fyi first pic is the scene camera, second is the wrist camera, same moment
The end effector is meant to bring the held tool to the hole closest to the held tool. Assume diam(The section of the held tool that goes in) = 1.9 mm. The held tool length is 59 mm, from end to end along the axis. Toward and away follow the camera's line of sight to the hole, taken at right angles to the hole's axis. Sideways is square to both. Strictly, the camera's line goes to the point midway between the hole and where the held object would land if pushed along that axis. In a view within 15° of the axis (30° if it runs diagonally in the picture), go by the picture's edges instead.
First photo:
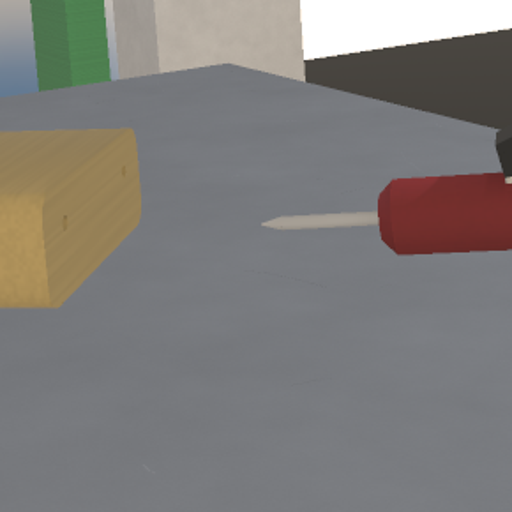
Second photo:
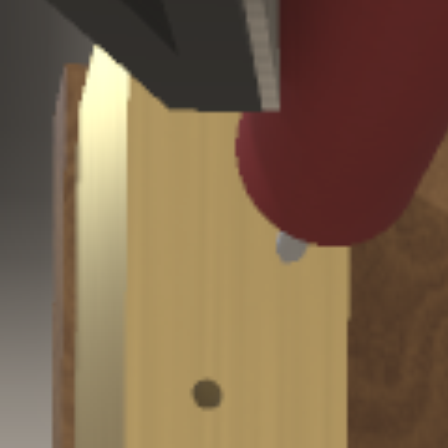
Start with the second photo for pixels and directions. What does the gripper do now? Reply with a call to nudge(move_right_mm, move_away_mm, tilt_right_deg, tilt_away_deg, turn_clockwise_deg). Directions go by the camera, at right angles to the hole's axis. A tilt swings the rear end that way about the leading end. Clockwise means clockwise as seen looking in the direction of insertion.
nudge(-0.2, -1.0, 2, 2, 0)
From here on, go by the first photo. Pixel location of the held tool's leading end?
(261, 224)
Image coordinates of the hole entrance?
(65, 223)
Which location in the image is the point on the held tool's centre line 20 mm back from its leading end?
(402, 216)
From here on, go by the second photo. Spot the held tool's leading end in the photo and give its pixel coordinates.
(284, 261)
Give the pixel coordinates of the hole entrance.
(207, 394)
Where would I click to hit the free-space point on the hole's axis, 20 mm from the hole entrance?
(250, 315)
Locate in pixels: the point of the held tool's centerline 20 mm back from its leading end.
(330, 147)
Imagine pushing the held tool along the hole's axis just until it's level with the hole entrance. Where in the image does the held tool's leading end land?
(216, 385)
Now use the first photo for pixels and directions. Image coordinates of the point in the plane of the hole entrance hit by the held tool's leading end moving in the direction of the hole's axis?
(67, 226)
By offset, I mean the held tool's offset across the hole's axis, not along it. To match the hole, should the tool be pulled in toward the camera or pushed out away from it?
Pulled in
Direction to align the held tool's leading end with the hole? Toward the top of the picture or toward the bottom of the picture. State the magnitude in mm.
0.4 mm up
